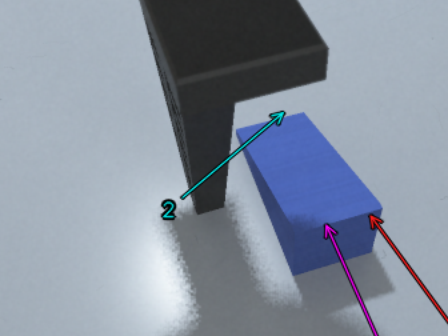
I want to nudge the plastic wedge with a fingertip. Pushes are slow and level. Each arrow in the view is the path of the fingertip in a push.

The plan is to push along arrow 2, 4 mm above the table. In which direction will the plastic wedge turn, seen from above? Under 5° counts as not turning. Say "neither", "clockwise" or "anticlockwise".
clockwise
